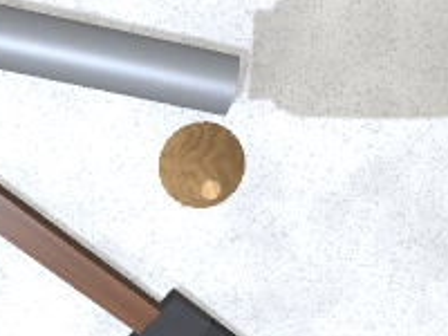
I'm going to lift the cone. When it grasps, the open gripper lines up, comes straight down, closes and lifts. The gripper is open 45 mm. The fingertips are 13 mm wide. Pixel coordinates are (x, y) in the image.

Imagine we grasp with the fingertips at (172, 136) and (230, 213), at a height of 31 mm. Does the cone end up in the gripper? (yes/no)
yes
